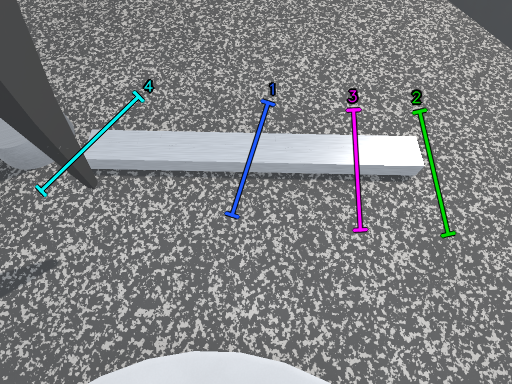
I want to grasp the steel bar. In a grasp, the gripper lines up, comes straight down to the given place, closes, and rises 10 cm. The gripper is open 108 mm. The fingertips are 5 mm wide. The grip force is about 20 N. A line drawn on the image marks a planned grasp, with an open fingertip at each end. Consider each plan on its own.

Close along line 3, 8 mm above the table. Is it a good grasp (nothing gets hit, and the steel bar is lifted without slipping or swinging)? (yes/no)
no

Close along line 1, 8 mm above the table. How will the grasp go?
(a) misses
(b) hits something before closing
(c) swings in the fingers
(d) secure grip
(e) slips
d
